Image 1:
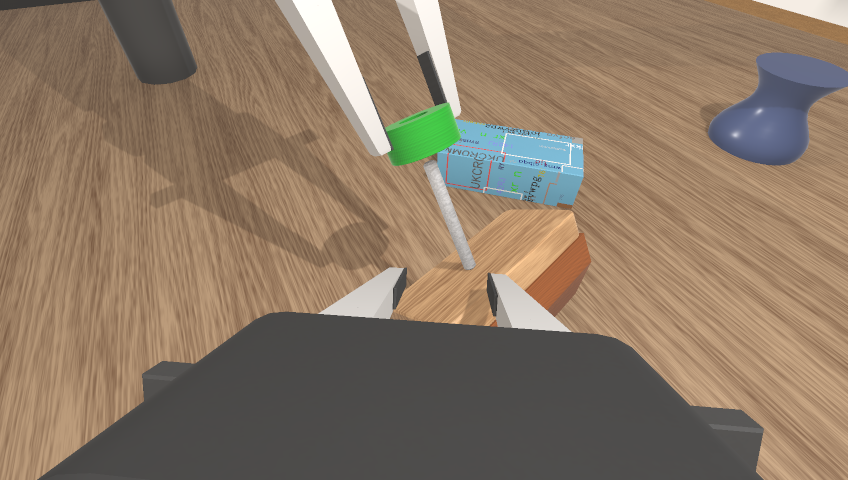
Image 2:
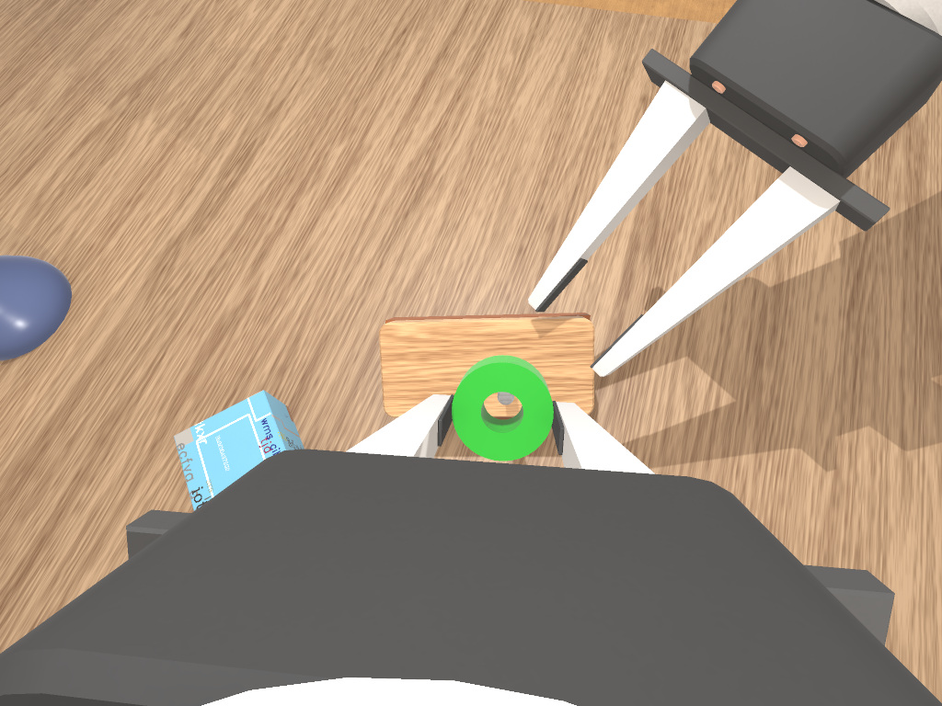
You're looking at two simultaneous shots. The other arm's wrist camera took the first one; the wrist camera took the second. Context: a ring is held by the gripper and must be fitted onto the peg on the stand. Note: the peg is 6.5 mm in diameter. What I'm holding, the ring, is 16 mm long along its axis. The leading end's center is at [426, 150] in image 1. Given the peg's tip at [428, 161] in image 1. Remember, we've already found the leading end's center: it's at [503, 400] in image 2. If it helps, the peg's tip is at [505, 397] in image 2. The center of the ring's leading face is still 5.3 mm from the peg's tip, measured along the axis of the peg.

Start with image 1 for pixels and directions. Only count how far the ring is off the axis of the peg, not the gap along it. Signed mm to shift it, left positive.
1 mm
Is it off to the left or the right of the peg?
right
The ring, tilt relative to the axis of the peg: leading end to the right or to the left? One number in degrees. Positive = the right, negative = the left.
0
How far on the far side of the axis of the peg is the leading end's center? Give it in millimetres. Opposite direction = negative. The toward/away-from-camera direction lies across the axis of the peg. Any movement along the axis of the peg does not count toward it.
0
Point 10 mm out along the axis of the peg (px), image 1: [421, 141]
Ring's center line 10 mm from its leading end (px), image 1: [418, 130]
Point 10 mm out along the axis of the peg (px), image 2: [505, 404]
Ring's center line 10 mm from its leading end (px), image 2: [502, 407]
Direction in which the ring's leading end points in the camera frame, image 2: [0.09, -0.15, 0.98]
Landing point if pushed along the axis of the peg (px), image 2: [503, 397]
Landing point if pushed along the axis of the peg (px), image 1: [430, 161]
